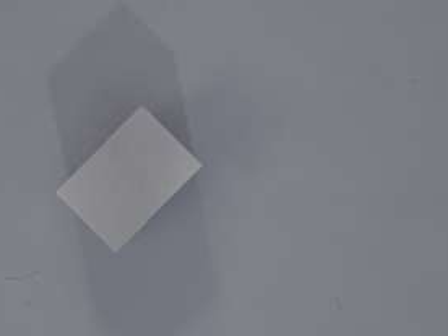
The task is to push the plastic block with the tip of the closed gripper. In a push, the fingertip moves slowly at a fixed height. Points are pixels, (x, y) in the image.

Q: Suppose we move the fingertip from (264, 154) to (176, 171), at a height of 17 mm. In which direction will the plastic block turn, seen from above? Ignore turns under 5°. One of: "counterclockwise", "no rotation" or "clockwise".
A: no rotation
